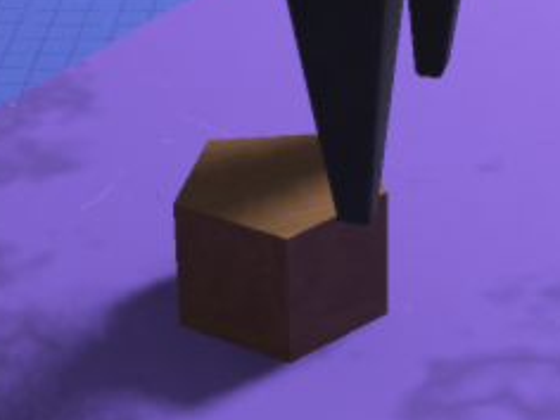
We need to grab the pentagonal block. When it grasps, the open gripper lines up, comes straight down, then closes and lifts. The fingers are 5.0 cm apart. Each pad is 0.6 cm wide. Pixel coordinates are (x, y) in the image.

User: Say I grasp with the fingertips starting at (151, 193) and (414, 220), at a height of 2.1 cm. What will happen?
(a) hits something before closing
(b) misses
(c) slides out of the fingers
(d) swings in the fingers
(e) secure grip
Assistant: e
